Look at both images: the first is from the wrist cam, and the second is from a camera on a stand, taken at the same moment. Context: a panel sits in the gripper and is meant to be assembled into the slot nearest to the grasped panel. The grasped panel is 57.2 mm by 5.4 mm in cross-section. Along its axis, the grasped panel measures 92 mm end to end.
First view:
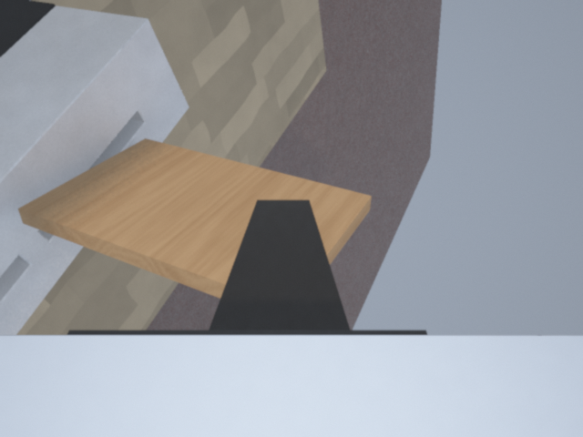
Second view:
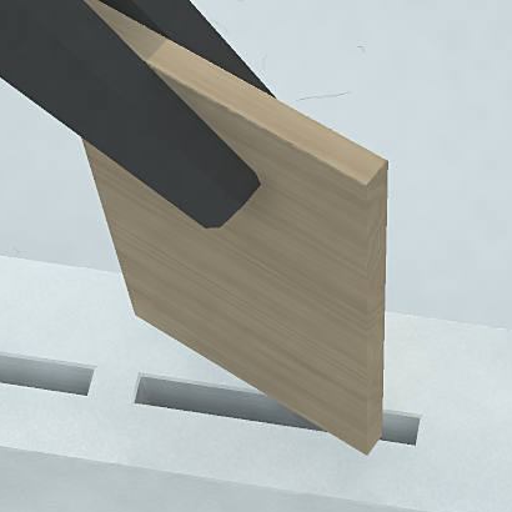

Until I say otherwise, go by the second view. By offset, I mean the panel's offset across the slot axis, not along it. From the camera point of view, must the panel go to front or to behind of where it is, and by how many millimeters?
To front, 6 mm

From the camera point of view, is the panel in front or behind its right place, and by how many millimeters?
Behind, 6 mm

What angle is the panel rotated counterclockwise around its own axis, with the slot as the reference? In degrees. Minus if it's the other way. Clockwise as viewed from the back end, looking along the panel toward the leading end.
-24

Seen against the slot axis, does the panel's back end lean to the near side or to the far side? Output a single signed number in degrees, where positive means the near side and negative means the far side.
0

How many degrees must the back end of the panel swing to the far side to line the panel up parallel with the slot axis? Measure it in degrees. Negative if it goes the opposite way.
0

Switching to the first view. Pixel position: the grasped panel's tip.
(90, 176)

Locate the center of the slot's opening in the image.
(96, 172)

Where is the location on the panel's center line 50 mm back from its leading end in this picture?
(210, 212)

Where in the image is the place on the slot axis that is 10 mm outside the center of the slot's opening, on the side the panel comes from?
(117, 178)

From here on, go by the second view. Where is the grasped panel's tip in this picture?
(256, 374)

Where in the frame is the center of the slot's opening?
(276, 409)

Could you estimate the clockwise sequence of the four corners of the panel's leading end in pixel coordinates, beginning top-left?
(150, 296), (382, 435), (367, 456), (135, 315)

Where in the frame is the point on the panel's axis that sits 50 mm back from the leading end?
(235, 239)

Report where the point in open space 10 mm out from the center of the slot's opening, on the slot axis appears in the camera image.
(273, 386)

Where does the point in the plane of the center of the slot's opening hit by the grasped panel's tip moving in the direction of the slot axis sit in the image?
(258, 384)

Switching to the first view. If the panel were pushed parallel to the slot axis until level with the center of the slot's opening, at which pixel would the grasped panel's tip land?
(81, 173)
